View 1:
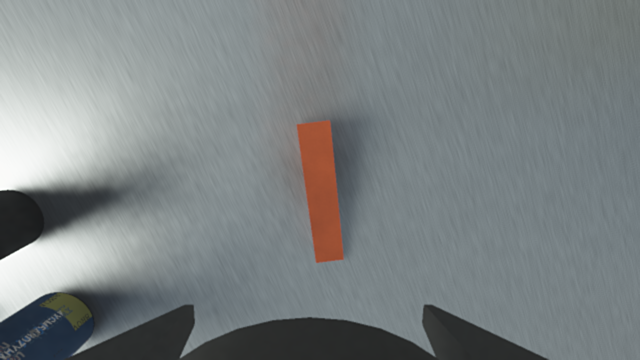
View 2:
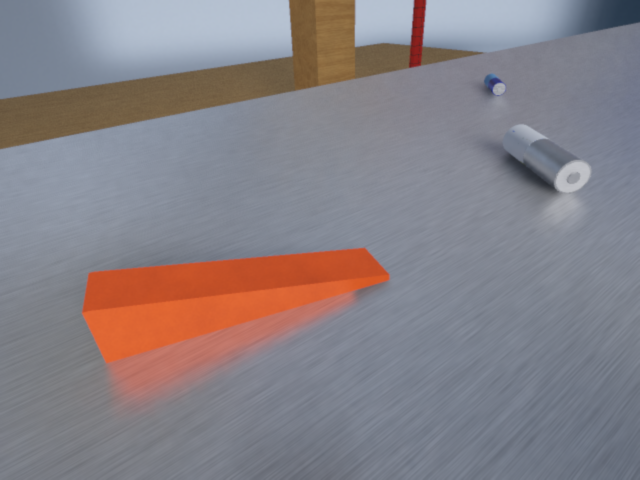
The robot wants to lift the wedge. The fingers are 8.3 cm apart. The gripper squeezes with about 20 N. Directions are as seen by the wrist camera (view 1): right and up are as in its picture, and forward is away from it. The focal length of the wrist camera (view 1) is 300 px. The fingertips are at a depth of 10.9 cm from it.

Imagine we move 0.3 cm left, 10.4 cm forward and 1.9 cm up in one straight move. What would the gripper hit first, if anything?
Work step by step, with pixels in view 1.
Path of the gripper's tip: (309, 313) to (310, 221)
Height above the table: 13.6 cm to 3.0 cm
Nothing is in the way.
Answer: Nothing
